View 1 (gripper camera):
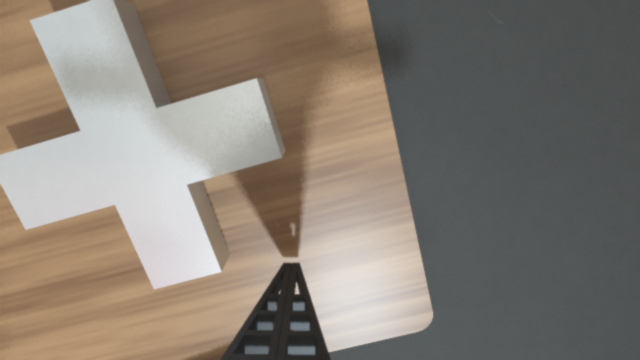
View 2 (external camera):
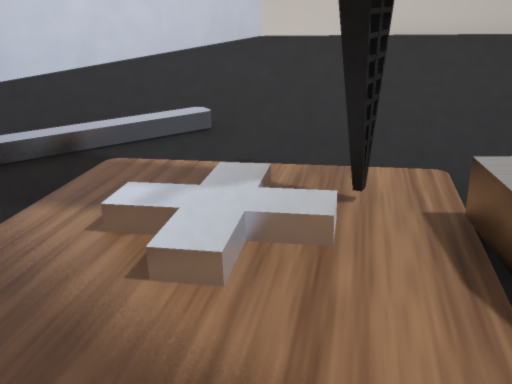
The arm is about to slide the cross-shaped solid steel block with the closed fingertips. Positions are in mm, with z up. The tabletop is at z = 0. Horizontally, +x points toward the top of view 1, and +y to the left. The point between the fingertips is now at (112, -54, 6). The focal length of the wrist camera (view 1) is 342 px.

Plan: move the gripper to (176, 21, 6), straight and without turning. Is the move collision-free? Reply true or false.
false

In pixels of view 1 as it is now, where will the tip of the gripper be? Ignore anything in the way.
(89, 115)

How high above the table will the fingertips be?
6 mm

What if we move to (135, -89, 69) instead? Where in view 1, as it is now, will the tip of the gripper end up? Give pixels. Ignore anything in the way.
(422, 317)

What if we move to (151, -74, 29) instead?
(345, 199)

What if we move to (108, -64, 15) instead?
(315, 289)
